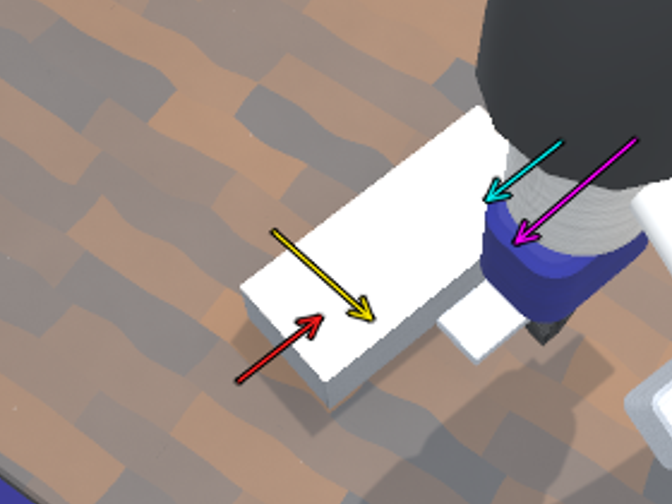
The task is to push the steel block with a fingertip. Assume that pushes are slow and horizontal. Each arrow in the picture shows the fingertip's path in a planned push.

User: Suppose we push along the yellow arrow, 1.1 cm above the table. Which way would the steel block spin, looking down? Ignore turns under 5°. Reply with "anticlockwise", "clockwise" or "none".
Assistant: anticlockwise
